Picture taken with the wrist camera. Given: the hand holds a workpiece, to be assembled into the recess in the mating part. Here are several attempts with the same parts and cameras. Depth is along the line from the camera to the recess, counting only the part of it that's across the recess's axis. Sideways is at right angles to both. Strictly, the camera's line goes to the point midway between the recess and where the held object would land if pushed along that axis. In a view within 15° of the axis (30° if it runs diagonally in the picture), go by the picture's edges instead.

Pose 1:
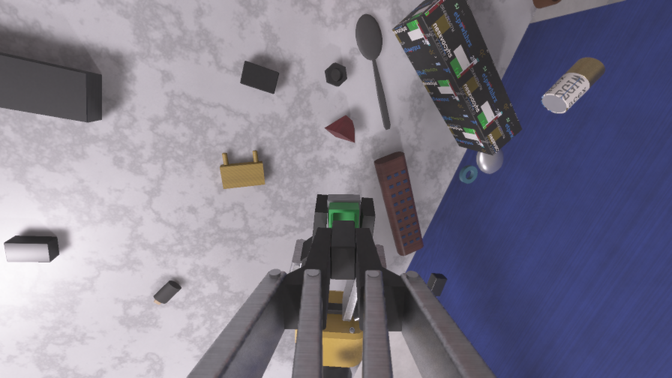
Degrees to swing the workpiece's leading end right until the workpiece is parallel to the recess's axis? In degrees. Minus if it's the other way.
0

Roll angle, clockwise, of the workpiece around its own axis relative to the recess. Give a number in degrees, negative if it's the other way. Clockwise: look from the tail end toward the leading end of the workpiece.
0

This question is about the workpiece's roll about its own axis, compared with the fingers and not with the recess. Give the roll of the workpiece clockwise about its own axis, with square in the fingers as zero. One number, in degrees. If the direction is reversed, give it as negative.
0

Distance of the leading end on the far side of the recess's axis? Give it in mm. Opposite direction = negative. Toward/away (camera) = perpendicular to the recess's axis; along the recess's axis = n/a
0
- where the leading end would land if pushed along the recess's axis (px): (343, 227)
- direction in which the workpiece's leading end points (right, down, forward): [0.03, -0.34, 0.94]
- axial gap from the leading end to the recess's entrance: 9 mm

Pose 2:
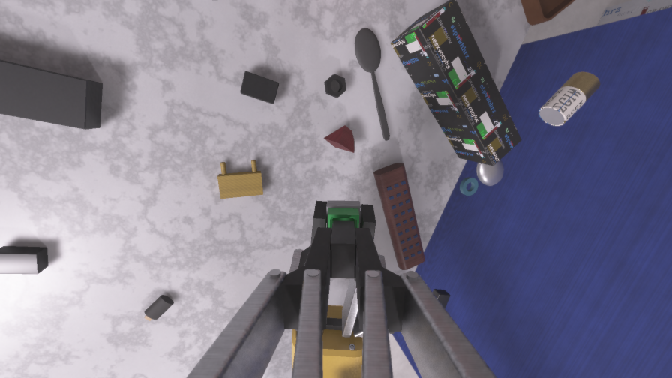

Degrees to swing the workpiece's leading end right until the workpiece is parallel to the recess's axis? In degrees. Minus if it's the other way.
0

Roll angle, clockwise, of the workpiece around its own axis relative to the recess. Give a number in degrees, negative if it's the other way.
0

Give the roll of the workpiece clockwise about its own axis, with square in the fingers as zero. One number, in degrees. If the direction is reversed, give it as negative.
0

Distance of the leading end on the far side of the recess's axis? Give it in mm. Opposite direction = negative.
0
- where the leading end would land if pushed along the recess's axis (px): (343, 234)
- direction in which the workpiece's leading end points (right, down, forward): [0.03, -0.27, 0.96]
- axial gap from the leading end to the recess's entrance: 2 mm

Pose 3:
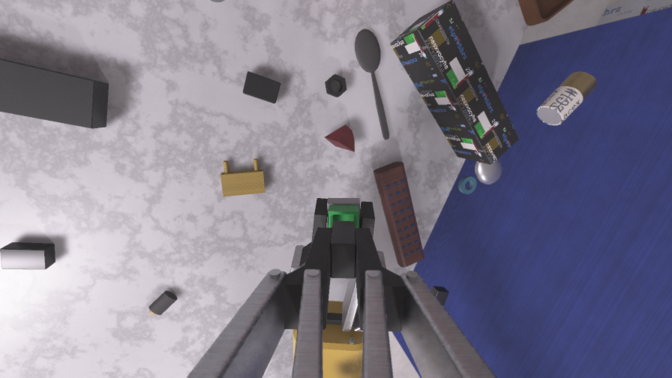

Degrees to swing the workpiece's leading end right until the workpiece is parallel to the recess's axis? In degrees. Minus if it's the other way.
0

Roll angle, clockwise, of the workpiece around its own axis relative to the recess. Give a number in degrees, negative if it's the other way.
0

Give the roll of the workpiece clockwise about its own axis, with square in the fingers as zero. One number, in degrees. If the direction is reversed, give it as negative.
0

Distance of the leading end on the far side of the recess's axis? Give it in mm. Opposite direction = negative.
0
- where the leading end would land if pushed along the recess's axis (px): (343, 230)
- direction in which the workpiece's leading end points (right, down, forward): [0.03, -0.27, 0.96]
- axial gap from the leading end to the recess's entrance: 8 mm

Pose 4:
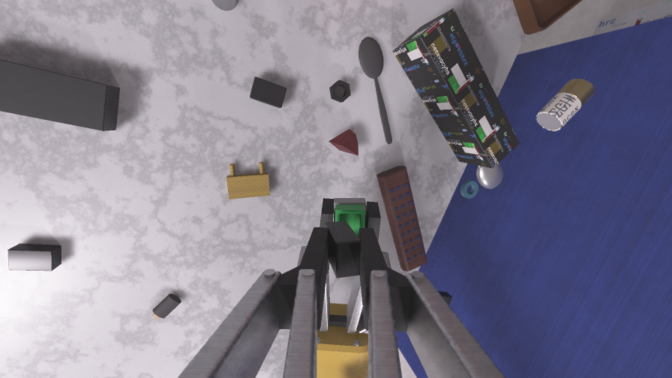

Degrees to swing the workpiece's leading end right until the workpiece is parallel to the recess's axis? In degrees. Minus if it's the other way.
+14

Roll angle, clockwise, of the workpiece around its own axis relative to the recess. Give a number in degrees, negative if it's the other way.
0

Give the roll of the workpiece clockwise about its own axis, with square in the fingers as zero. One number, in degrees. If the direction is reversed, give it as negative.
0

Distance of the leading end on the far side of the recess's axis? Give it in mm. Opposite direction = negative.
+1
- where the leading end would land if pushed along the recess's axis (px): (336, 229)
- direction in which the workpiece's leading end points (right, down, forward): [-0.22, -0.22, 0.95]
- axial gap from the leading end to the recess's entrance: 11 mm

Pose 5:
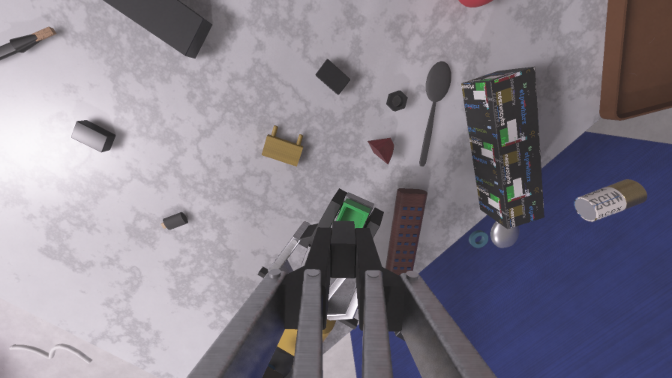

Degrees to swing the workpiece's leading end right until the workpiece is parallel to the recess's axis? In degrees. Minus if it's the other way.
+11

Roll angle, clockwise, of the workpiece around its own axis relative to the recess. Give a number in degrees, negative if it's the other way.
-22

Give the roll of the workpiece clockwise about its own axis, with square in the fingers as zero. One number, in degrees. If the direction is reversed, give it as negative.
0

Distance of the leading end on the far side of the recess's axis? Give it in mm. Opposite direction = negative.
-2
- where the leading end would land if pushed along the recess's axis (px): (350, 220)
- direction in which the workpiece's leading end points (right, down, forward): [0.03, -0.27, 0.96]
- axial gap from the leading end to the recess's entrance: 28 mm

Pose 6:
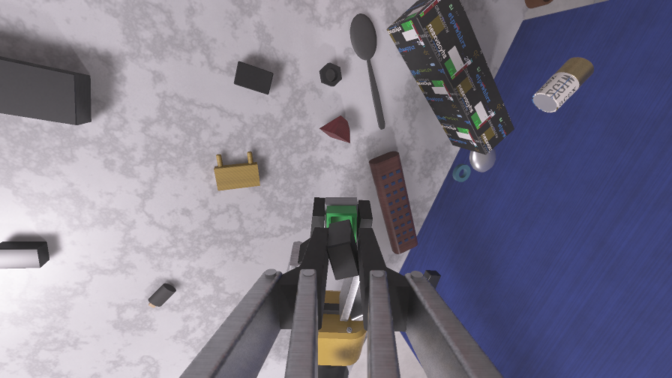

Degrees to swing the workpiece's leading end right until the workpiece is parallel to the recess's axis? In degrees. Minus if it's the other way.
-1

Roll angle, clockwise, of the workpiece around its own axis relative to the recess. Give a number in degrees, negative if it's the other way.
-15

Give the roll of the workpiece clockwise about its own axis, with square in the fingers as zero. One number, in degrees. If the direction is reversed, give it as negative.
-15

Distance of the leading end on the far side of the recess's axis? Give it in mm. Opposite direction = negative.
-2
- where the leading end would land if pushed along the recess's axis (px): (342, 228)
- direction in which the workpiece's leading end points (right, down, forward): [0.03, -0.27, 0.96]
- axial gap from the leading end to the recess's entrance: 9 mm
